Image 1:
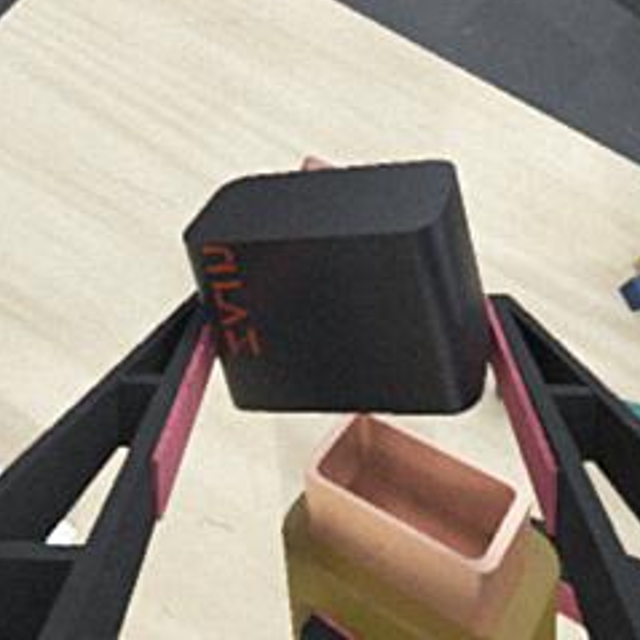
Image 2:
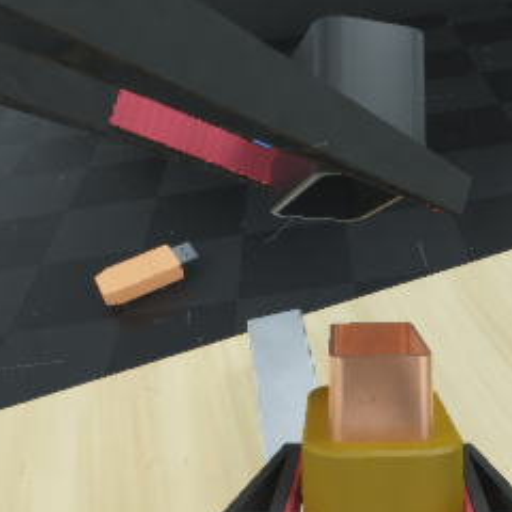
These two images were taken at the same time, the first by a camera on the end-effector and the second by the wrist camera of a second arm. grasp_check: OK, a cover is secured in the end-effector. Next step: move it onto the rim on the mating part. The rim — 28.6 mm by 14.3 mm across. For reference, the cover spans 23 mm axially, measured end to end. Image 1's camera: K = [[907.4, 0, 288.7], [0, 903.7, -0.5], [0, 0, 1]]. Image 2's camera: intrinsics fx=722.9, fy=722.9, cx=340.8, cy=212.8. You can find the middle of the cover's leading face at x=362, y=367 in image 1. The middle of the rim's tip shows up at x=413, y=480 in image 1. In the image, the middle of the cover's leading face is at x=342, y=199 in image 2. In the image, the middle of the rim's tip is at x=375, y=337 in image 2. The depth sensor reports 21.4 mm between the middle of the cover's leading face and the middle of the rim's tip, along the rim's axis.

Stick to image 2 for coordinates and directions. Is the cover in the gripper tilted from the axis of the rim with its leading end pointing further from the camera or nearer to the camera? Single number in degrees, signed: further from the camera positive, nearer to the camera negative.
-13
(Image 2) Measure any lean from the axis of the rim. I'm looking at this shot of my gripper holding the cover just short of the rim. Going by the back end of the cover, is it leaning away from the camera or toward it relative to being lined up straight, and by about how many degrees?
Away from the camera, 13°
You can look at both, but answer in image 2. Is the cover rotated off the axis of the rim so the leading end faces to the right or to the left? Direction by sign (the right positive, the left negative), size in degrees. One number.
-1
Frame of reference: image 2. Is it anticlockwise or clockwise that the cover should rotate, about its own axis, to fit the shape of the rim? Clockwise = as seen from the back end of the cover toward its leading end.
Clockwise
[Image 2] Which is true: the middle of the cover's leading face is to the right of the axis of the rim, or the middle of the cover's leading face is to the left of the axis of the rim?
Left
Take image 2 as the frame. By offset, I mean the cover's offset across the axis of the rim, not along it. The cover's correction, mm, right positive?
5 mm
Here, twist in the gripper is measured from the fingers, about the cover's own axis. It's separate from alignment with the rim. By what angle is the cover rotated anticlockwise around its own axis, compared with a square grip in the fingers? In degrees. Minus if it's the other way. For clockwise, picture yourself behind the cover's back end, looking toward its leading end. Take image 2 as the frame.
-15
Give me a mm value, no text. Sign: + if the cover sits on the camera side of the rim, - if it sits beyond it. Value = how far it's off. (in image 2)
-4
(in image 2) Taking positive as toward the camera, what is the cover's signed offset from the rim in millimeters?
-4 mm
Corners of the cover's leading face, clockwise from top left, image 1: x=270, y=326, x=497, y=322, x=480, y=418, x=222, y=413
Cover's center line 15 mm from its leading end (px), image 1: x=334, y=261
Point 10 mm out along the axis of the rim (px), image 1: x=412, y=424
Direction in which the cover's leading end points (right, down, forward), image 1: [0.24, 0.95, 0.21]
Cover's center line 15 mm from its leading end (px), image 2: x=342, y=111
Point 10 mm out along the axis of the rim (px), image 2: x=374, y=273
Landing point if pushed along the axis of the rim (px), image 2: x=344, y=333
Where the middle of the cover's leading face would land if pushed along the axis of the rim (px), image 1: x=369, y=491
